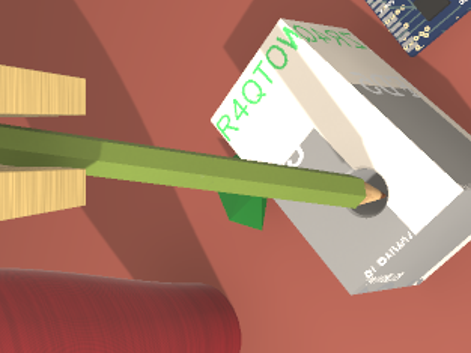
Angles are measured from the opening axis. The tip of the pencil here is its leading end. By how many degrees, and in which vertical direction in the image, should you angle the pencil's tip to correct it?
7° up
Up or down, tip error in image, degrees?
Down 7°
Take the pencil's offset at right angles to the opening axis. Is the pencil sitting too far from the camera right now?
No
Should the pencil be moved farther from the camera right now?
Yes
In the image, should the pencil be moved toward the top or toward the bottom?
Top
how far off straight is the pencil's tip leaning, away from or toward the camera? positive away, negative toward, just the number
-8°
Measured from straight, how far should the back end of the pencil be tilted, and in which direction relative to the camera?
8°, toward the camera
